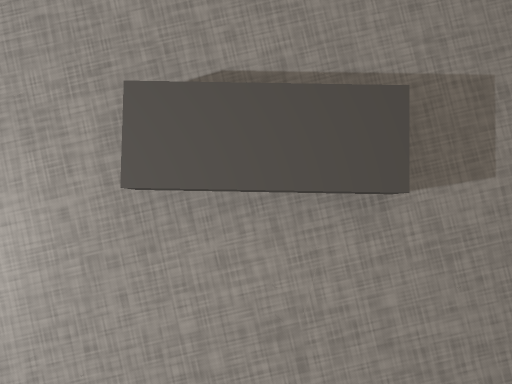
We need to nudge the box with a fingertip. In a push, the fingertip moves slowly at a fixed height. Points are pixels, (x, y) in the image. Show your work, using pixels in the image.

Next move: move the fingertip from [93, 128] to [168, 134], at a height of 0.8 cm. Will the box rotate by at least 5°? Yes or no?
Center of mass: [264, 140]
The line of the push goes through the center of mass.
That leaves almost no lever to turn it.
Answer: No
